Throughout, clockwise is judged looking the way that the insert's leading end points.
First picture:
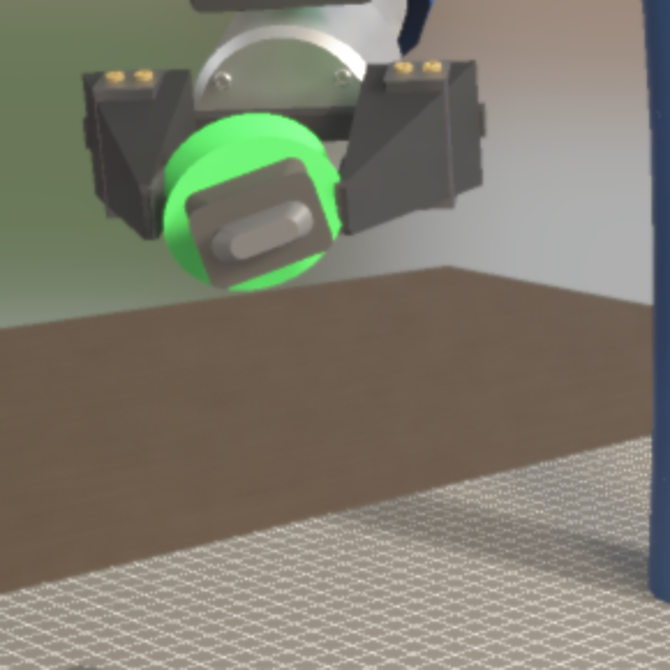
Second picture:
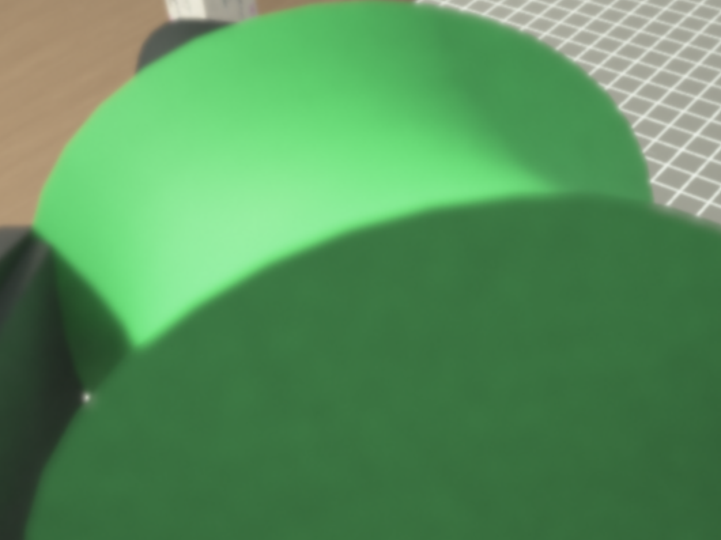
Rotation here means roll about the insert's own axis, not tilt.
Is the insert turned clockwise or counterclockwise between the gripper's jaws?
Clockwise
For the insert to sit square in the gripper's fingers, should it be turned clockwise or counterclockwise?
Counterclockwise
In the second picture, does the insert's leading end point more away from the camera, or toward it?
Away
